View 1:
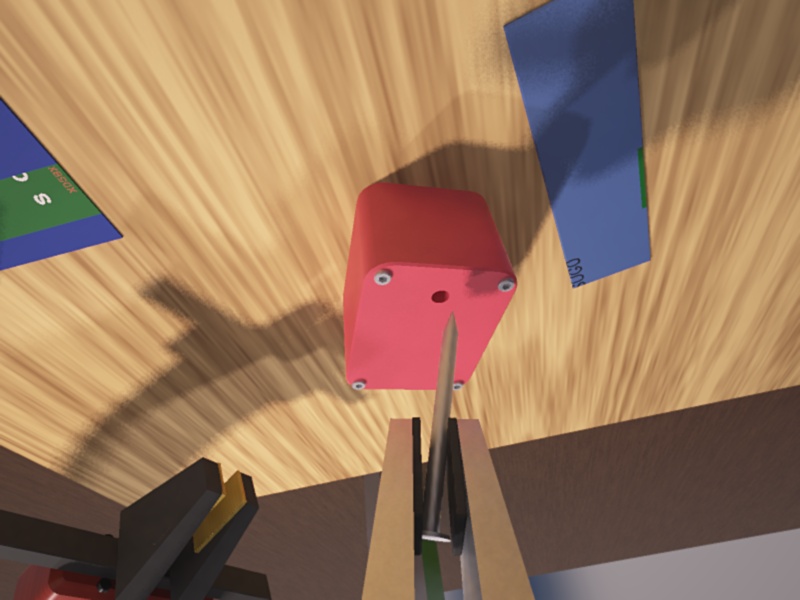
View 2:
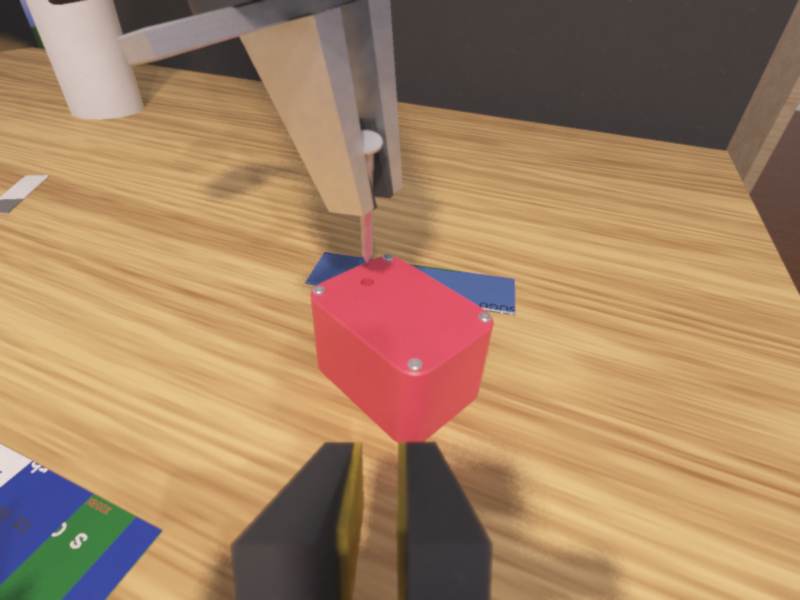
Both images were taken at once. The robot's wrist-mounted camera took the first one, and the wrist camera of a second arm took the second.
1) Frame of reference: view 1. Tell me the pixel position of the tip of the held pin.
[452, 311]
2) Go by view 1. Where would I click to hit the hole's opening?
[440, 296]
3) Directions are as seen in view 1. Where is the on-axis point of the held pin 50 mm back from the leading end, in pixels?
[435, 476]
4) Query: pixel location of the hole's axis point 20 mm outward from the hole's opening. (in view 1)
[451, 345]
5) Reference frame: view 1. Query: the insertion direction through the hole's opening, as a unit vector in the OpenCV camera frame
[-0.11, -0.73, 0.67]
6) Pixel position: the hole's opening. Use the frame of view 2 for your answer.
[367, 282]
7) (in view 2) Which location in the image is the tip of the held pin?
[367, 262]
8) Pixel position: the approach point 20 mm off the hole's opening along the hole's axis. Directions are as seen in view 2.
[367, 243]
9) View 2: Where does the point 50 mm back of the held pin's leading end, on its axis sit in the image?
[366, 175]
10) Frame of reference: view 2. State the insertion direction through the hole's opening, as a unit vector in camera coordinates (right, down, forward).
[-0.04, 0.79, 0.61]
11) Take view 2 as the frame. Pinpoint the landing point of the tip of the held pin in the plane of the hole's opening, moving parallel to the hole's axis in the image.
[367, 278]
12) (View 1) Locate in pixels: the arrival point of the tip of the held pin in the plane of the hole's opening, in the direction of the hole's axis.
[447, 292]
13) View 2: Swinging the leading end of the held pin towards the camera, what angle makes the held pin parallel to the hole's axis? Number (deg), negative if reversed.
19
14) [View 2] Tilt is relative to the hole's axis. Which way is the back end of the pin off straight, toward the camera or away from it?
Toward the camera, by 19°.
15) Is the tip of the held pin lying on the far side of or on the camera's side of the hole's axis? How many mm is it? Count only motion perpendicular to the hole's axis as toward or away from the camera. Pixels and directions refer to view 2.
far side, 3.0 mm
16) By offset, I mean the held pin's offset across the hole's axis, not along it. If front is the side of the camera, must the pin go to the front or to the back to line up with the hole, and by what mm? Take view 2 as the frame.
To the front, 3.0 mm.
